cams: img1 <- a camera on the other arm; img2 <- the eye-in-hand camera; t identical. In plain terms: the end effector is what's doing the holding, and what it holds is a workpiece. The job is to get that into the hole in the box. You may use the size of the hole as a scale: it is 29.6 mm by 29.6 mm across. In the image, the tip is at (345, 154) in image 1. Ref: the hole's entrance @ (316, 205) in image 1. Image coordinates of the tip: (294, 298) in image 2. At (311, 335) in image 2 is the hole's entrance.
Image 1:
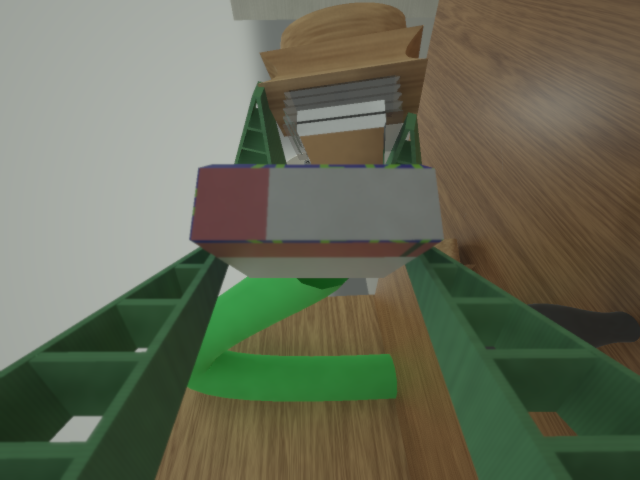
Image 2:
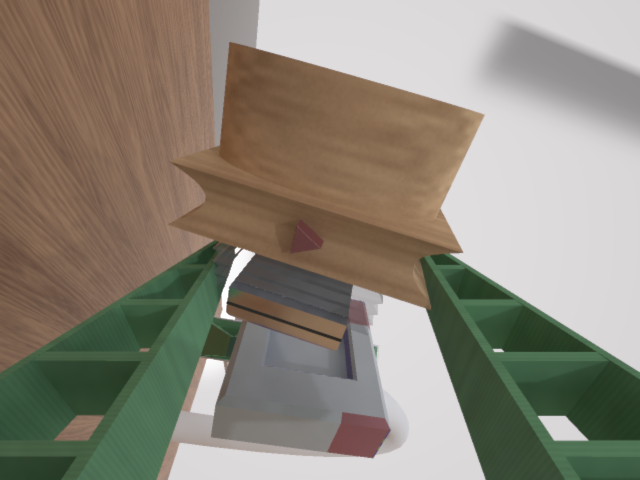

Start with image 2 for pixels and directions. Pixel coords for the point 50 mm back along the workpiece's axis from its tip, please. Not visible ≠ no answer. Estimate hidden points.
(343, 121)
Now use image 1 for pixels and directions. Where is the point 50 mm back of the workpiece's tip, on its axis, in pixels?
(341, 47)
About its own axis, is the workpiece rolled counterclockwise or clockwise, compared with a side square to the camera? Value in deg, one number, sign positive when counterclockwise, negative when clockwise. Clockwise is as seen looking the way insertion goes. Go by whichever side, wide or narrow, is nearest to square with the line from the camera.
-5
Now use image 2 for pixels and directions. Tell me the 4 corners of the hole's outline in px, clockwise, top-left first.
(276, 300), (346, 314), (354, 377), (264, 363)
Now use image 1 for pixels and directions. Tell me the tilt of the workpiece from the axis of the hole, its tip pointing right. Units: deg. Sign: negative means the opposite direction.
0
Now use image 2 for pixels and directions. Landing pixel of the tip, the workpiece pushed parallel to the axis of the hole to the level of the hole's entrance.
(279, 357)
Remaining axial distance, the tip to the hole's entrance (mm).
25.0 mm
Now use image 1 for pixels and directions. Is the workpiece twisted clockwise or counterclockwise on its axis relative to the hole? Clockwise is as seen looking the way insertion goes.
Clockwise
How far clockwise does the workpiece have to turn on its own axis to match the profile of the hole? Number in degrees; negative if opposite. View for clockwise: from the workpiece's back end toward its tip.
-11
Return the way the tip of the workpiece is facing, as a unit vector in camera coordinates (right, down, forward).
[0.00, 0.96, -0.28]
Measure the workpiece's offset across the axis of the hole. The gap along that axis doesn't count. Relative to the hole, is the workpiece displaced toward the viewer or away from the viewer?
Away from the viewer
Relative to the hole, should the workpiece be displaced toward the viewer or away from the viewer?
Toward the viewer
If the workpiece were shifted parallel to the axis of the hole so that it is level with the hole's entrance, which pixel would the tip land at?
(347, 218)
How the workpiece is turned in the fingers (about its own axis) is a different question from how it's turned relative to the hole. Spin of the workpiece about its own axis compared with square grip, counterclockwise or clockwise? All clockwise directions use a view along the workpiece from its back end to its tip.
Clockwise
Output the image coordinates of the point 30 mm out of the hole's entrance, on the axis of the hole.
(316, 122)
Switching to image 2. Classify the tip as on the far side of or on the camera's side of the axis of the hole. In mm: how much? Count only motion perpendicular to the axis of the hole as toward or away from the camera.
Camera's side, 13.2 mm
